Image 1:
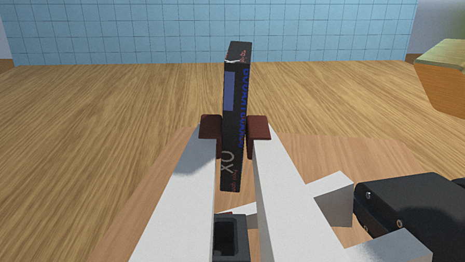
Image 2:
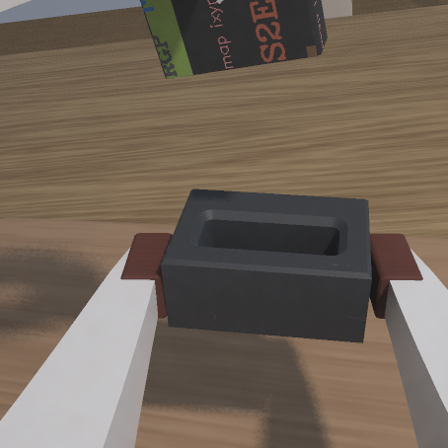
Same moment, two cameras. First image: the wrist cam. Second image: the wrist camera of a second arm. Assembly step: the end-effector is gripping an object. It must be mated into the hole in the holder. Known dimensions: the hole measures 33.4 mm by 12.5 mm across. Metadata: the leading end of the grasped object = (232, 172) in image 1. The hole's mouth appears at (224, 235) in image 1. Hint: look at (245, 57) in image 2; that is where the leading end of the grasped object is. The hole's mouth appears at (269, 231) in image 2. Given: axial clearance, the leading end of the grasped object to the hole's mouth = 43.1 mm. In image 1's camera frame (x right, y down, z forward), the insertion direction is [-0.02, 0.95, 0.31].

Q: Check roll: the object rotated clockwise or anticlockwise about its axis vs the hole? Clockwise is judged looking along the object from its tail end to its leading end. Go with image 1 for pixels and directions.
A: Clockwise
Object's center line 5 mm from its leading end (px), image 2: (239, 32)
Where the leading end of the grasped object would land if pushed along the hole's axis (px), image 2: (248, 239)
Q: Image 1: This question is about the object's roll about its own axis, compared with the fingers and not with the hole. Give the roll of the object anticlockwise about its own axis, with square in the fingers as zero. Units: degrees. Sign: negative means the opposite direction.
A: -6
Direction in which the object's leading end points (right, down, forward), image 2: [0.23, 0.79, 0.57]
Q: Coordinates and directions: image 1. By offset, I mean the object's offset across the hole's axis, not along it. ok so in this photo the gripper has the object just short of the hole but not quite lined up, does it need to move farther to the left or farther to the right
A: farther to the left
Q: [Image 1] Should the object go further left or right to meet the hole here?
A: left
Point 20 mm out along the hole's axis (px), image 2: (270, 156)
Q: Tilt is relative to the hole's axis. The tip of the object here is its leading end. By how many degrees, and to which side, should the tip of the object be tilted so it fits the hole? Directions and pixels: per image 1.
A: 2° to the right
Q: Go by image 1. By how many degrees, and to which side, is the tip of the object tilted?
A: 2° to the left
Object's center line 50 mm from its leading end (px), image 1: (237, 87)
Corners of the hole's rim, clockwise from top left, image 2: (205, 212), (340, 221), (339, 251), (195, 241)
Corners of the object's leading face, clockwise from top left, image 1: (225, 155), (243, 156), (239, 192), (219, 191)
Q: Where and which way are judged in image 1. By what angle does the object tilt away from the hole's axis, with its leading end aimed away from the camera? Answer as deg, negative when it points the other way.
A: +13
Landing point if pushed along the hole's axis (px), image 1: (230, 239)
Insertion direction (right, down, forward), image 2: [0.01, 0.81, 0.59]
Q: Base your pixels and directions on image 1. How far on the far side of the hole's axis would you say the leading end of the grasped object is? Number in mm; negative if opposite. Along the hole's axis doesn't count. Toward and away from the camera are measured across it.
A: -4.6
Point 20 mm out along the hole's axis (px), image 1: (224, 205)
